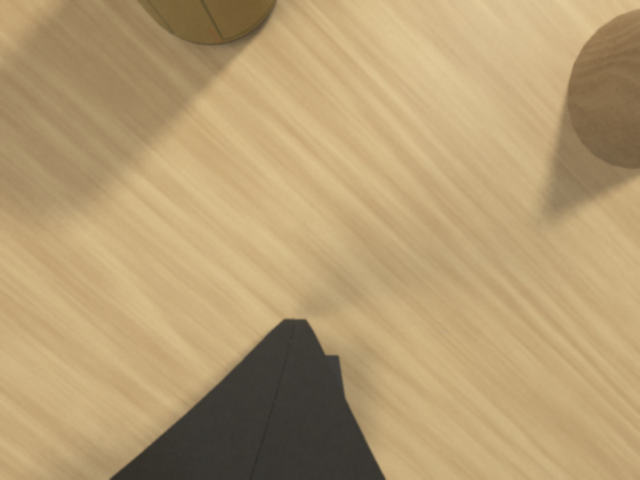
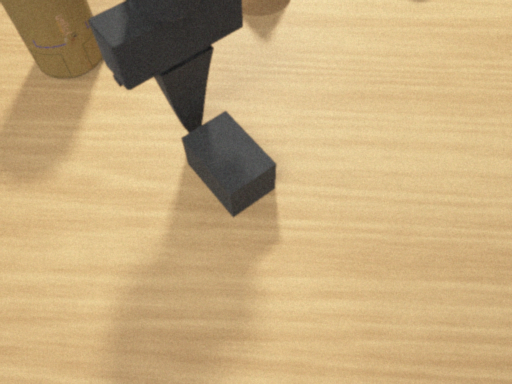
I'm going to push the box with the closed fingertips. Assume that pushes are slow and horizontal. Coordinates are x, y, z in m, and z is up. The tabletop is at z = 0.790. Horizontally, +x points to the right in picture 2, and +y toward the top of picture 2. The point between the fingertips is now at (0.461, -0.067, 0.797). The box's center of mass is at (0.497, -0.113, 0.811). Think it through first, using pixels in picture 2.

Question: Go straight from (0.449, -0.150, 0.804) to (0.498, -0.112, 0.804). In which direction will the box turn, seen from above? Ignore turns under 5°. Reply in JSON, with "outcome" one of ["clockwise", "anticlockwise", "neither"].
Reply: Center of mass: (229, 163)
Path: (174, 205) to (231, 167)
The line of the push goes through the center of mass.
That leaves almost no lever to turn it.
Answer: {"outcome": "neither"}
